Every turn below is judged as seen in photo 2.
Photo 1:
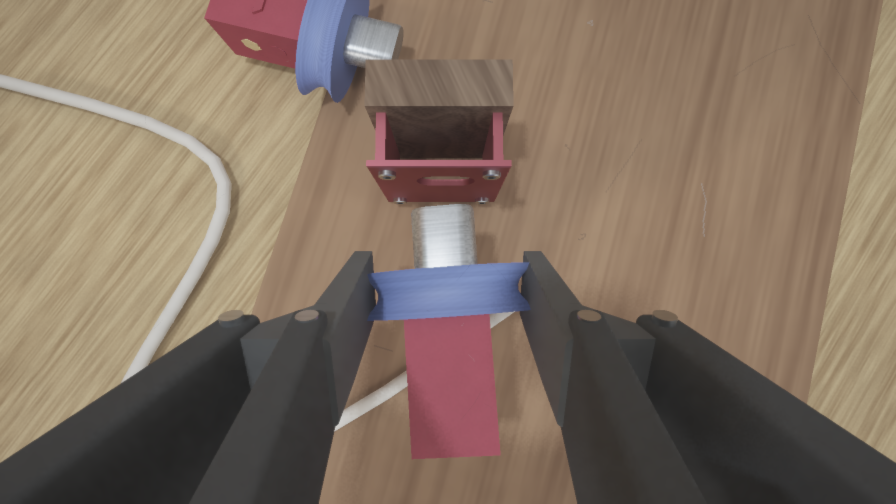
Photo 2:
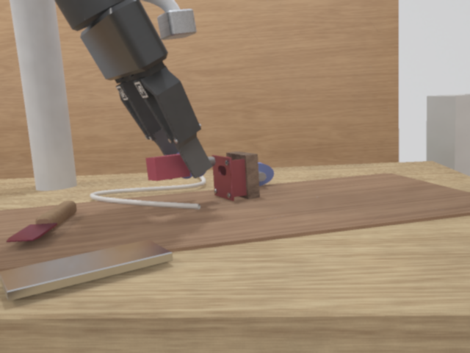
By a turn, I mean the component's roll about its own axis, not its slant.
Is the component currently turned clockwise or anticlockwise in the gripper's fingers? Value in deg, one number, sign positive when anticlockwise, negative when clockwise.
4
